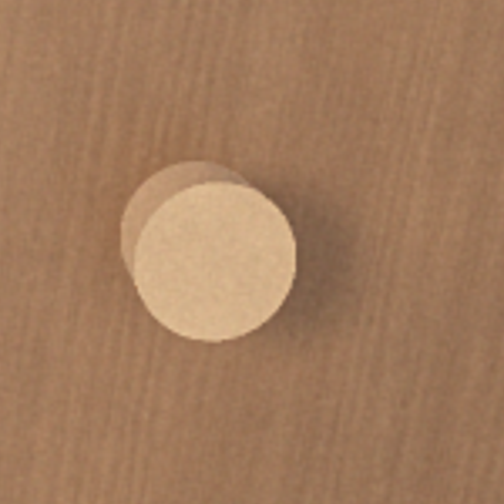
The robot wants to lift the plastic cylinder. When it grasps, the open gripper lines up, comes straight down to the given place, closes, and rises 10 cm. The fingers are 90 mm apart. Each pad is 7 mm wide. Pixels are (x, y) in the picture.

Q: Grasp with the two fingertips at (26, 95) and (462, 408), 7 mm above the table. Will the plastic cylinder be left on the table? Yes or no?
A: No
